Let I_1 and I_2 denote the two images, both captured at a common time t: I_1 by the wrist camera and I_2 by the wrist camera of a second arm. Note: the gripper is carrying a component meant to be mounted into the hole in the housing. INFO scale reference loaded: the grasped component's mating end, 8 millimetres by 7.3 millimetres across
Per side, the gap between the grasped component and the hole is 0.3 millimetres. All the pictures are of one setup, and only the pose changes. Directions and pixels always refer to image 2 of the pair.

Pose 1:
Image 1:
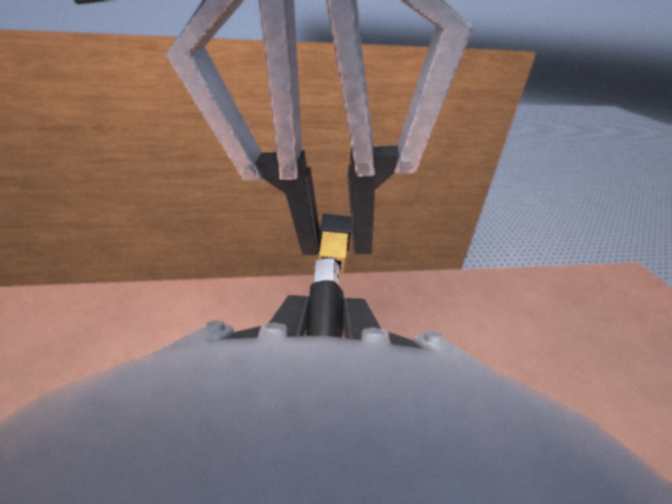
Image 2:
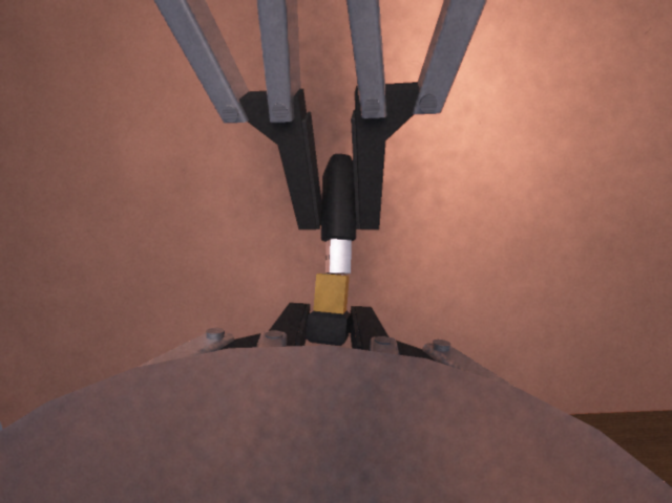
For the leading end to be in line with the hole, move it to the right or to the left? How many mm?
Left, 1.3 mm

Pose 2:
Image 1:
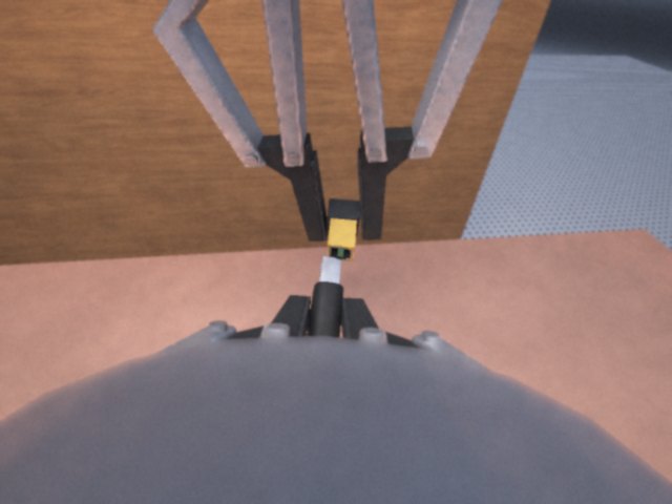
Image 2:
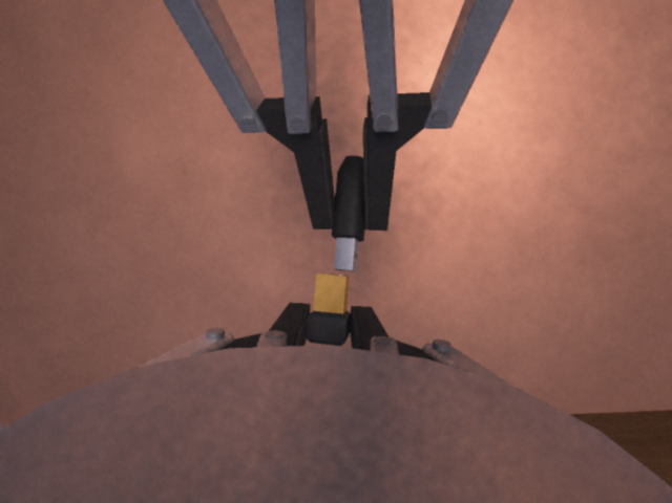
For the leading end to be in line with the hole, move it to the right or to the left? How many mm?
Left, 4.0 mm
